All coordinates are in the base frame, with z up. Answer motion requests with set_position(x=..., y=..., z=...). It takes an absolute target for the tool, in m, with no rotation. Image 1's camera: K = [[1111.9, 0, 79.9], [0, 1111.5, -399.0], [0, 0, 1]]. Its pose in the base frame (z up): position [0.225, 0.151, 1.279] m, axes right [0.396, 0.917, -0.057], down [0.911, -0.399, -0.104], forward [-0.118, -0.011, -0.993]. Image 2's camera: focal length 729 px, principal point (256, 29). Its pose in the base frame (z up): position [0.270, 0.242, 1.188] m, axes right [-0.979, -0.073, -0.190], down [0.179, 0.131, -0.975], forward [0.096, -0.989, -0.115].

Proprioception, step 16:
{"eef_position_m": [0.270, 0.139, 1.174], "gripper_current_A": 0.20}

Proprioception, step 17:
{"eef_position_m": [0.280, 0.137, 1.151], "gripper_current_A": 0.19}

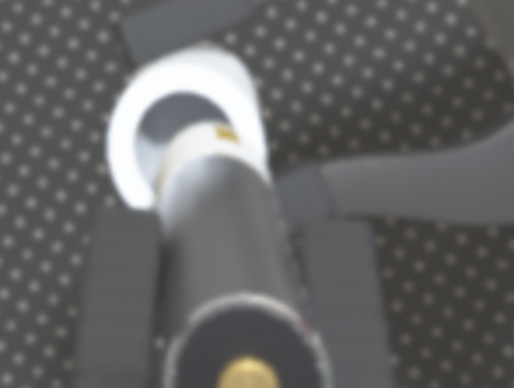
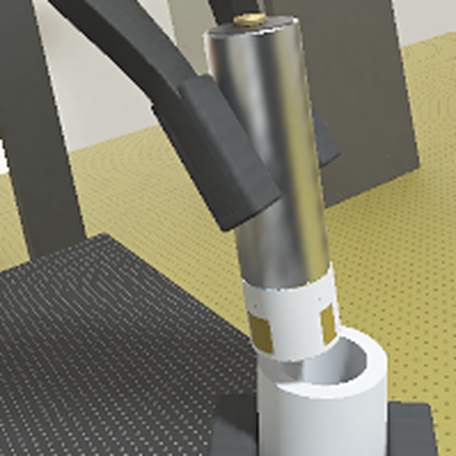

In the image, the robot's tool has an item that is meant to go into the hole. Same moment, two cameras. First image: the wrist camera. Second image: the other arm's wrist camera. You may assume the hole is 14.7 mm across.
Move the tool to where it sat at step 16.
set_position(x=0.270, y=0.139, z=1.174)
